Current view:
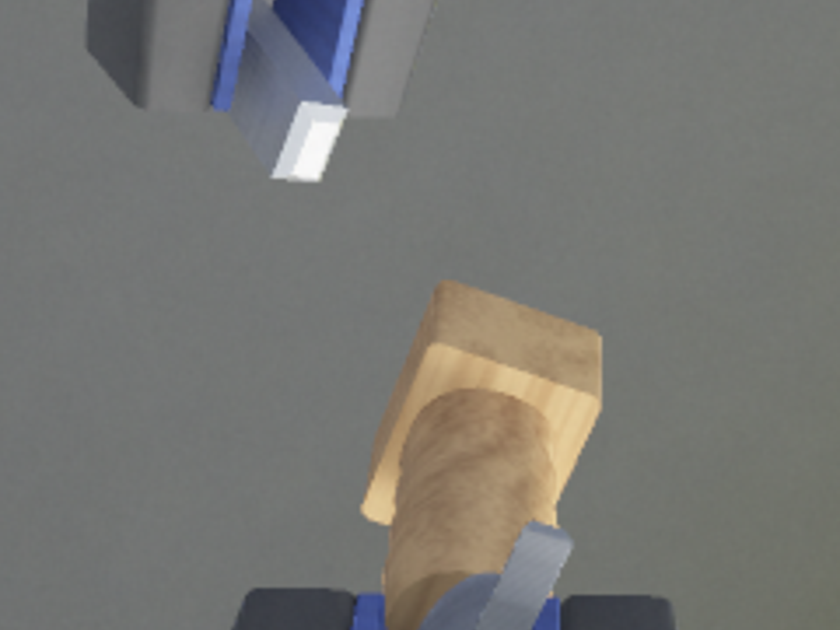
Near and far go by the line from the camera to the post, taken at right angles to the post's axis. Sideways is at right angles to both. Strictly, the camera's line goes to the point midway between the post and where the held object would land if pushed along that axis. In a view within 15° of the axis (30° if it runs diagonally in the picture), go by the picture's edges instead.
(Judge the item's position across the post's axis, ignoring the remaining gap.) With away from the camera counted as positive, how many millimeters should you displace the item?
-3.4 mm

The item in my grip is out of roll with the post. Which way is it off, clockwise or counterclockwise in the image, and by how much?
Counterclockwise, by 2°.

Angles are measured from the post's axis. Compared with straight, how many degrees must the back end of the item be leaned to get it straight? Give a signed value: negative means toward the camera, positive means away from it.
+25°

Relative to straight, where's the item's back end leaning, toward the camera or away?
It's leaning toward the camera.

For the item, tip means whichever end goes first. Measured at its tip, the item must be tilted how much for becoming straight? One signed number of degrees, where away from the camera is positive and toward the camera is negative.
-25°

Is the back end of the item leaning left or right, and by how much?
Left, 20°

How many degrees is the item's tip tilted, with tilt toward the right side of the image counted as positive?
20°

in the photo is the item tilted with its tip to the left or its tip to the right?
right
